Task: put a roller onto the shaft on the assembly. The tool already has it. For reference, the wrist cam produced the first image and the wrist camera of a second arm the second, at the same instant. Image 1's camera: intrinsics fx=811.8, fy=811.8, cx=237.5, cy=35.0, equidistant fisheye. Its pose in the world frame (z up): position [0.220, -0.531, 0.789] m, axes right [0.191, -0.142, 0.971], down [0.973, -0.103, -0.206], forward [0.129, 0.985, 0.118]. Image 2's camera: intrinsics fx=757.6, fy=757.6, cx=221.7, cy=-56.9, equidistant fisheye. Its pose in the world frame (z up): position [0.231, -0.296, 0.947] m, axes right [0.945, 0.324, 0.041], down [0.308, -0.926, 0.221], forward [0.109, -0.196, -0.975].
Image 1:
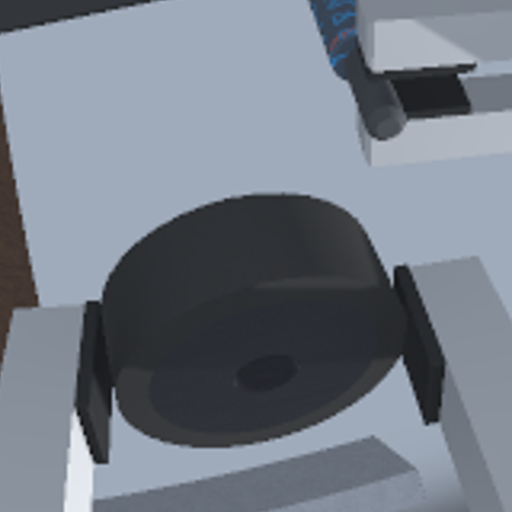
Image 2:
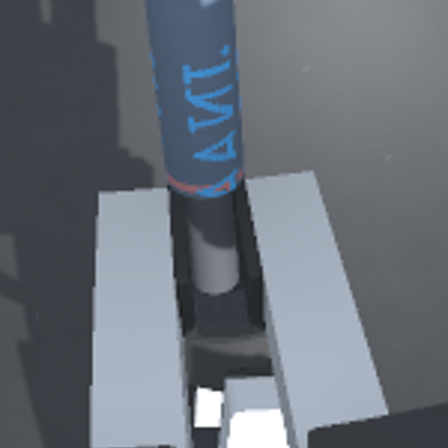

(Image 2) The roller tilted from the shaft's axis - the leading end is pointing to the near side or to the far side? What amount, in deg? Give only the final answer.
8.2 degrees to the far side
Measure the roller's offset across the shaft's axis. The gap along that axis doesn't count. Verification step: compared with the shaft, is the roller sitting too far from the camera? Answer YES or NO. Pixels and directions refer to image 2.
YES
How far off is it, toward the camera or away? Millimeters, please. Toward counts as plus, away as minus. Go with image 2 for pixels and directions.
-33 mm
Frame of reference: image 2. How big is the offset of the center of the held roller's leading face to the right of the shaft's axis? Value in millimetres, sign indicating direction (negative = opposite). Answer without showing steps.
4
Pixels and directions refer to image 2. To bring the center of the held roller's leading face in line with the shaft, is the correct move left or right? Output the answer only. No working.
Left
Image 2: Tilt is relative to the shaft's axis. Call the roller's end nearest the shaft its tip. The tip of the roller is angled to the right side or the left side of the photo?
It is angled to the left side.
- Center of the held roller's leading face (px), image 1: (239, 289)
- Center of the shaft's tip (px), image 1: (388, 128)
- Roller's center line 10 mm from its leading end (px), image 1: (253, 336)
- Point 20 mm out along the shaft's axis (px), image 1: (414, 194)
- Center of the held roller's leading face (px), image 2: (236, 278)
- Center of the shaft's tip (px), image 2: (216, 284)
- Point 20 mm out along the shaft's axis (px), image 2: (223, 350)
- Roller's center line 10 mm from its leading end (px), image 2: (242, 308)
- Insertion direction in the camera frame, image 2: [-0.06, -0.94, -0.34]
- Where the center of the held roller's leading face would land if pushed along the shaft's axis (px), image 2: (228, 179)
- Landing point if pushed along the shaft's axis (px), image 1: (224, 170)
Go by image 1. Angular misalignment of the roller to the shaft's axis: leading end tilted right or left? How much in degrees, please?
7.5 degrees left
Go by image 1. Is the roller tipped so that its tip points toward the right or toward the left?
Its tip points toward the left.
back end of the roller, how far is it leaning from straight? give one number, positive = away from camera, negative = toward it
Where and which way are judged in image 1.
+6.0°
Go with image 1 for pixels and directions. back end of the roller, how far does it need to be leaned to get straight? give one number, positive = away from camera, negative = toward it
-6.0°
